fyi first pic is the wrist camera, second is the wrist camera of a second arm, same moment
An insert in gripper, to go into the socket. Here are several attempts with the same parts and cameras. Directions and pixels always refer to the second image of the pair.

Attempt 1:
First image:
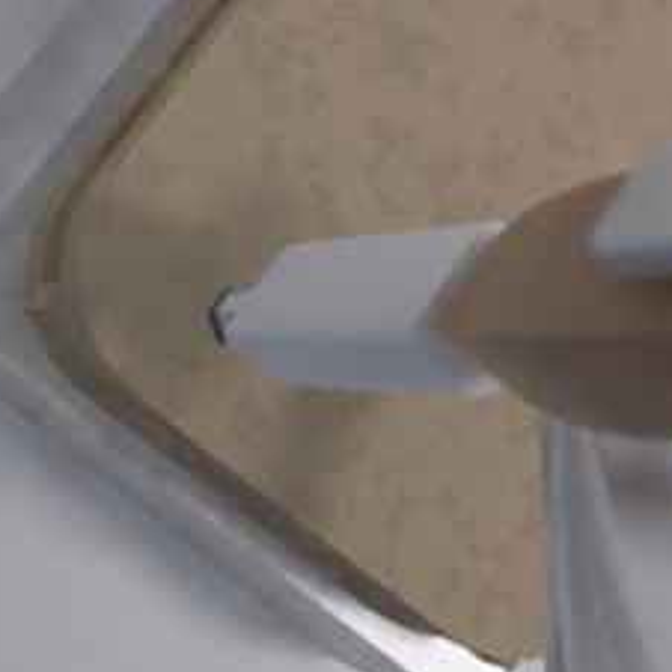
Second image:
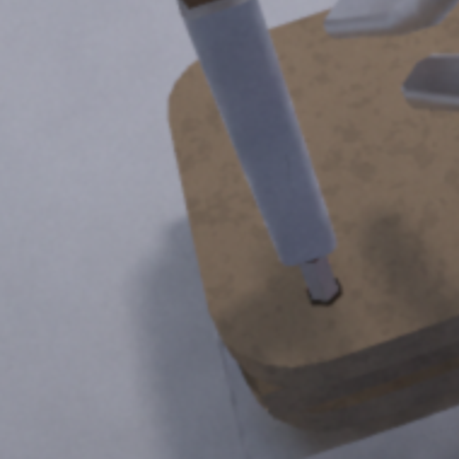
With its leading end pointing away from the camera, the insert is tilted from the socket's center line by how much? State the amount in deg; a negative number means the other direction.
0
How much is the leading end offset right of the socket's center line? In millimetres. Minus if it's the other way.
0
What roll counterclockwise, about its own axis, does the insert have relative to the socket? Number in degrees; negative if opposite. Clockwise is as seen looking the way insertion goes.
0
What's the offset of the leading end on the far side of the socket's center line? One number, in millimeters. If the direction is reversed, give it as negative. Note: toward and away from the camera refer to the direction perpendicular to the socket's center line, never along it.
0
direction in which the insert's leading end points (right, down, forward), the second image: [0.22, 0.72, 0.66]

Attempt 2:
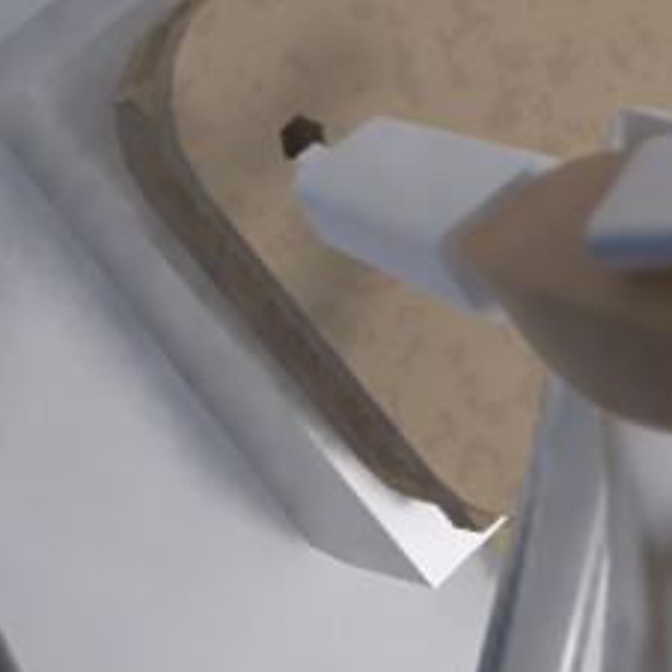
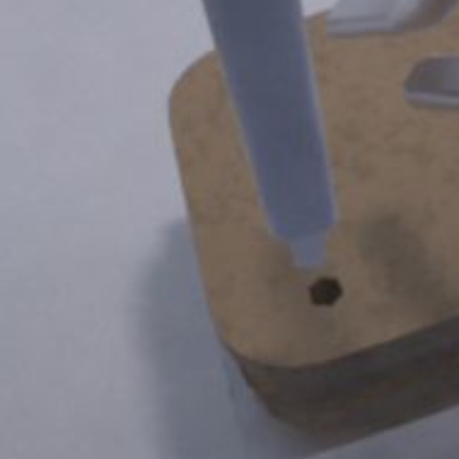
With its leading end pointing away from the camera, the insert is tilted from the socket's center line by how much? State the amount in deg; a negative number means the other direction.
10
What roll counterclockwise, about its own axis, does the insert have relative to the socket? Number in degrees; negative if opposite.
-1
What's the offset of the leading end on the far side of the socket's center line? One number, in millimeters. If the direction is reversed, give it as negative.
-7
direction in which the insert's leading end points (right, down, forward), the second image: [0.11, 0.62, 0.78]
